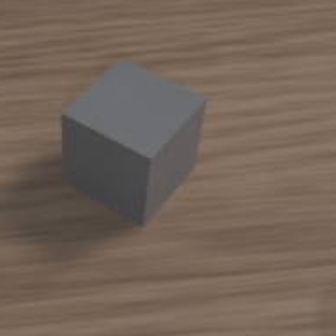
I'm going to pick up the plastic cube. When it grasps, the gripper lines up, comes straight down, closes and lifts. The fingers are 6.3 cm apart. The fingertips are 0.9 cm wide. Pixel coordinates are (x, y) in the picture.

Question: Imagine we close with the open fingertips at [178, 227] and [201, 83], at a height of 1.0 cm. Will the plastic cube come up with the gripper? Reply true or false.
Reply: false
